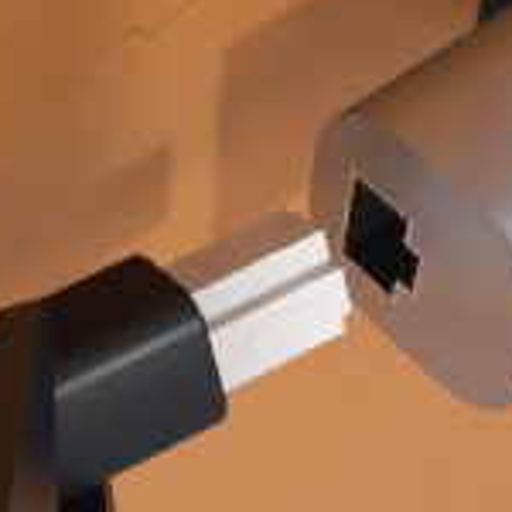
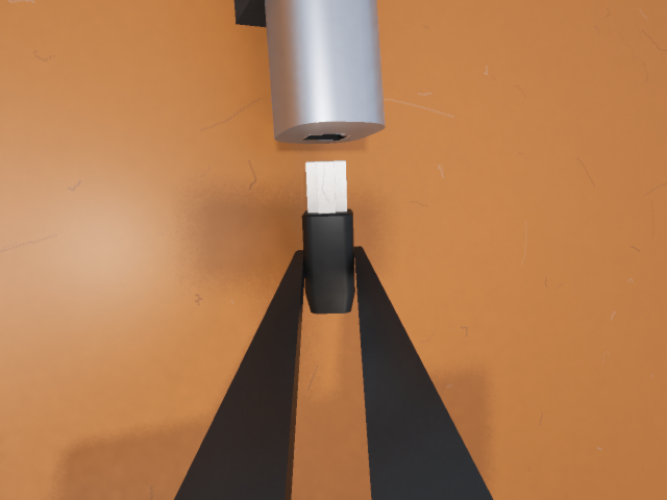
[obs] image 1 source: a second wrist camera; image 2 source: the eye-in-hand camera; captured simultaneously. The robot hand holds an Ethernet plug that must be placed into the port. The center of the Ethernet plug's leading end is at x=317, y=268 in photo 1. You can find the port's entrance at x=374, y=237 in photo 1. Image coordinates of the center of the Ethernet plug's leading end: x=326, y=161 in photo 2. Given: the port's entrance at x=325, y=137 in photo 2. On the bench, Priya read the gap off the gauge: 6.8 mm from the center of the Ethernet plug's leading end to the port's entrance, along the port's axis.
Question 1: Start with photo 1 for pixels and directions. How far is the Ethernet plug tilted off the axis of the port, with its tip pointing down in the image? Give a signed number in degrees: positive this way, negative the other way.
+7
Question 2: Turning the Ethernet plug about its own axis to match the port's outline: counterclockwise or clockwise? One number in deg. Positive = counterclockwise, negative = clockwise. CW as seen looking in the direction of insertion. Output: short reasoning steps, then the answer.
Across its tip, its midline runs from x=306, y=217 to x=328, y=317
Matched to the port, that would run from x=321, y=232 to x=313, y=302
So it's rolled about 26° counterclockwise
Answer: -26
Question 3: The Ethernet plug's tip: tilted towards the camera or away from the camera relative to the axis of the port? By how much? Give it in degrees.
6° towards
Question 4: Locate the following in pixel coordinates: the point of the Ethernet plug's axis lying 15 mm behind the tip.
x=184, y=334
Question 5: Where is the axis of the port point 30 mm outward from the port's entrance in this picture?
x=134, y=398
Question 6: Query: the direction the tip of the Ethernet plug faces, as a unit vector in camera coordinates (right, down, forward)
[0.88, -0.43, 0.20]
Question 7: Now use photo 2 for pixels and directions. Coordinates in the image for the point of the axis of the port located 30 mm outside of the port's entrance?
x=332, y=239
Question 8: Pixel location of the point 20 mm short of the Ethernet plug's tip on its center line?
x=328, y=227
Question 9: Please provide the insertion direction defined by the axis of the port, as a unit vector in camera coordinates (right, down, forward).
[-0.07, -1.00, -0.02]
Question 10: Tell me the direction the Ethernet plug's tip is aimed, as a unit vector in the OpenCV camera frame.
[-0.03, -0.98, -0.18]
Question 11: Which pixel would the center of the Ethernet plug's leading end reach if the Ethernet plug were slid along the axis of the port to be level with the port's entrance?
x=324, y=138
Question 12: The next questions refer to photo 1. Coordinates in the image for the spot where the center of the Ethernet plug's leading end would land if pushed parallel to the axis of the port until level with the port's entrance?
x=369, y=233
